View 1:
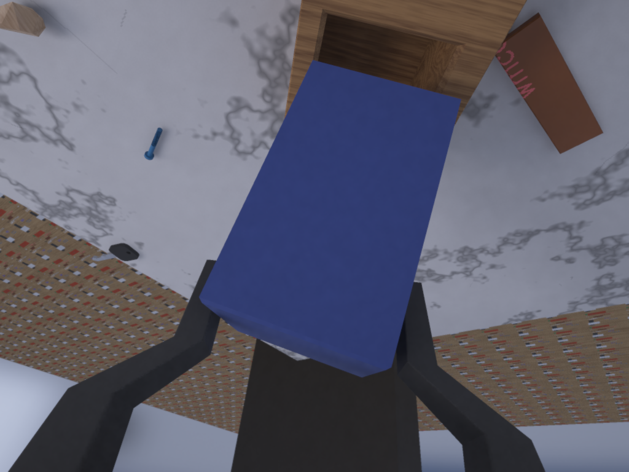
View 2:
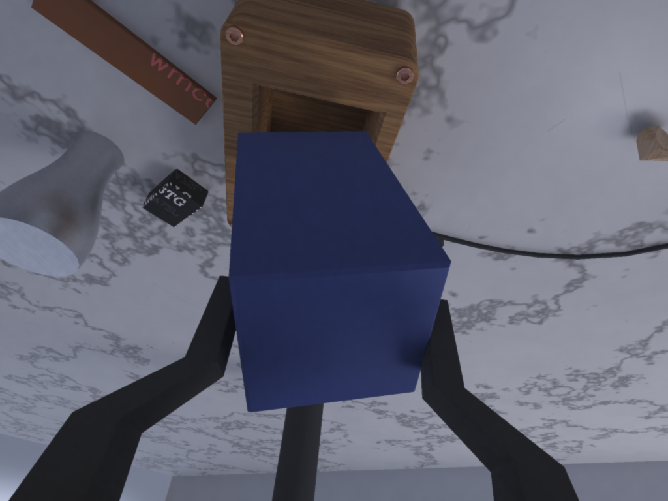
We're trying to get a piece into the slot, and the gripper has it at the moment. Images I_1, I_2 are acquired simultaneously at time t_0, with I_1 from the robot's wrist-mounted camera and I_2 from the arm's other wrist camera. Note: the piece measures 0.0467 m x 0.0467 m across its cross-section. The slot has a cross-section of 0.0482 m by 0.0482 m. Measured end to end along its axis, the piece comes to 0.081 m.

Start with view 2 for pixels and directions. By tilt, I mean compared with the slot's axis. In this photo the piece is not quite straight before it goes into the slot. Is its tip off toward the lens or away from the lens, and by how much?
Away from the lens, 17.9°
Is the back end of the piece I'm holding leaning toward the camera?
Yes.
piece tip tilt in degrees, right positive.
-11.2
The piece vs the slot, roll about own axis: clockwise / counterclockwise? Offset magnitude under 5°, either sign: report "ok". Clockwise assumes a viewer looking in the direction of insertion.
counterclockwise
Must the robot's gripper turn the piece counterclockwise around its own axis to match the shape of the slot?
no
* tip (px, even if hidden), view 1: (374, 126)
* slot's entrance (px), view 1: (372, 93)
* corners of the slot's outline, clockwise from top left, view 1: (327, 16), (458, 48), (407, 152), (304, 130)
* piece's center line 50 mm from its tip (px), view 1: (330, 248)
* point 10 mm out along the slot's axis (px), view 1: (373, 107)
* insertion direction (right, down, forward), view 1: [0.09, -0.78, 0.62]
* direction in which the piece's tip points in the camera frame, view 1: [0.33, -0.87, 0.36]
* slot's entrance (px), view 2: (311, 151)
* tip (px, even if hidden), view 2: (303, 188)
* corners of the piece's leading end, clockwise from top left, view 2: (240, 134), (362, 132), (353, 232), (250, 237)
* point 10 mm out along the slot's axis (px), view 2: (308, 166)
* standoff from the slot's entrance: 23.0 mm
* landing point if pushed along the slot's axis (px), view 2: (310, 152)
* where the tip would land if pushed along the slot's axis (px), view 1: (373, 92)
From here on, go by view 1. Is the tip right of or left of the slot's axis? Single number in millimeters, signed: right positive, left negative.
0.4
